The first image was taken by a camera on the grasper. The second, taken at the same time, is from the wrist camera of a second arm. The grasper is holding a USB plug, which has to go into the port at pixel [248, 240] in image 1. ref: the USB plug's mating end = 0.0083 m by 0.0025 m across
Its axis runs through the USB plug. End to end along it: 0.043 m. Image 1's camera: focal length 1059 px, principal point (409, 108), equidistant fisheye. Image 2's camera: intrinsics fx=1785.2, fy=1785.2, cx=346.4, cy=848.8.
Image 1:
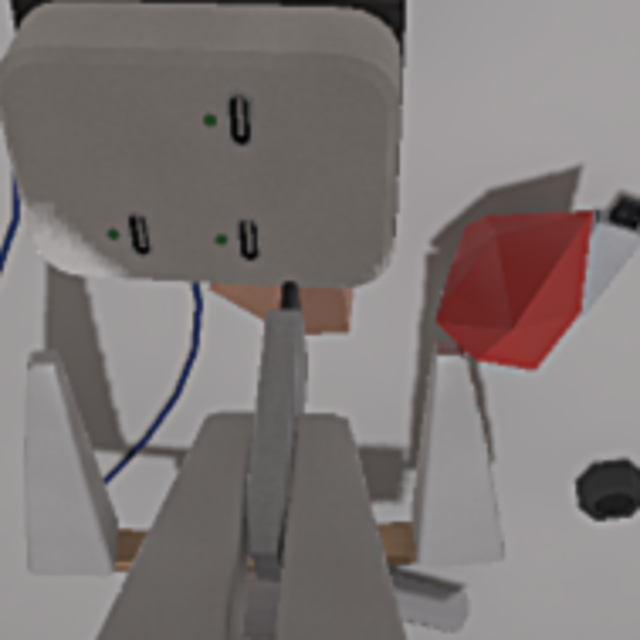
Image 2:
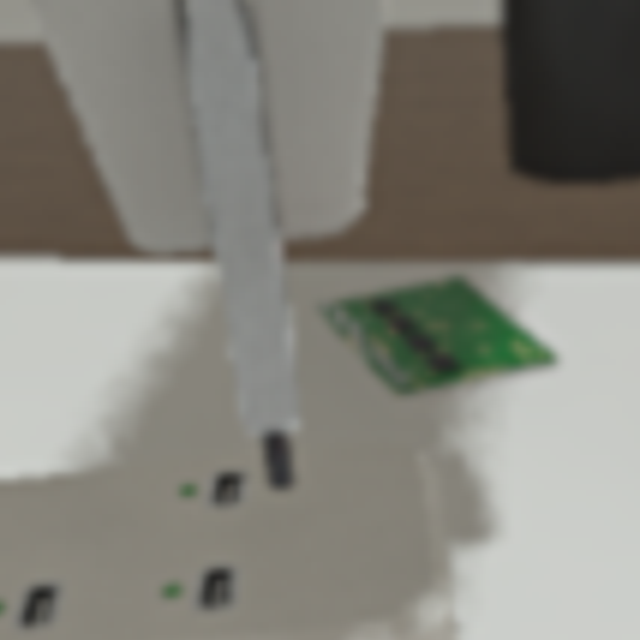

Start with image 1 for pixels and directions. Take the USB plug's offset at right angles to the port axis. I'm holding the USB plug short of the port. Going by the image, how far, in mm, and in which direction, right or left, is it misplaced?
7.5 mm, right
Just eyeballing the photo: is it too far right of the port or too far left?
It's too far right.
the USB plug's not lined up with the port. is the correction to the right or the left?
to the left
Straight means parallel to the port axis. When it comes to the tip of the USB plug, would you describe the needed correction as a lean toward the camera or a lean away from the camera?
Away
